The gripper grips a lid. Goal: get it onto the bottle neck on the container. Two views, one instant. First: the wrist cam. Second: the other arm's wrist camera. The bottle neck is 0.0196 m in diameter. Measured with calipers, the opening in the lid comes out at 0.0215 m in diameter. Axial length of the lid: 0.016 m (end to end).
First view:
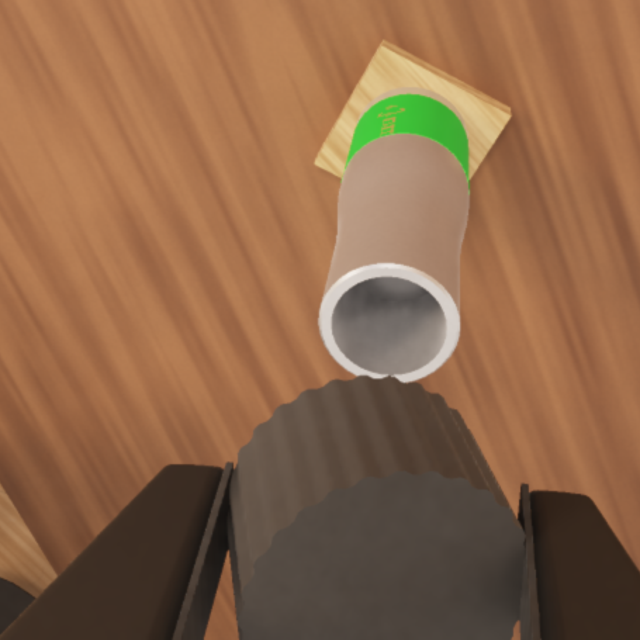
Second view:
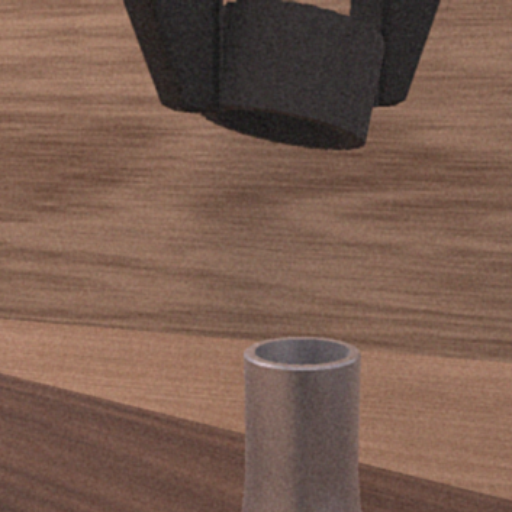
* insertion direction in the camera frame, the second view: [0.01, 0.94, 0.33]
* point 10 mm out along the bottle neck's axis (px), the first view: [383, 371]
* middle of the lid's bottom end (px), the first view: [355, 490]
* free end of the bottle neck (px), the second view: [302, 351]
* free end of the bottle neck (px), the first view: [388, 326]
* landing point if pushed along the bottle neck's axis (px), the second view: [282, 346]

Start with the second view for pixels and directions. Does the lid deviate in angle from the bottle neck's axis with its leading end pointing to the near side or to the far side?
near side

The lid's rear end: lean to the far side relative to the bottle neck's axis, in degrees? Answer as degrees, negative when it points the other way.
14
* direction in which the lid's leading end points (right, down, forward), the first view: [-0.23, -0.27, 0.94]
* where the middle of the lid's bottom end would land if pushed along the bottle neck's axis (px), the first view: [381, 300]
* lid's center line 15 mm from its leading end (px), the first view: [388, 597]
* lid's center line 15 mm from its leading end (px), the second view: [300, 33]
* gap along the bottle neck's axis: 35.7 mm
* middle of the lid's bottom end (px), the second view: [282, 129]
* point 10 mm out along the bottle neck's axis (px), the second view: [302, 292]

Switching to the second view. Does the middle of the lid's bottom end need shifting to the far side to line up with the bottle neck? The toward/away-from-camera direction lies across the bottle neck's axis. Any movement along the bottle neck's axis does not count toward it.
no

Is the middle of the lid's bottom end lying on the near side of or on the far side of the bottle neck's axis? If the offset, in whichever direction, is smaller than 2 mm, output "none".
far side
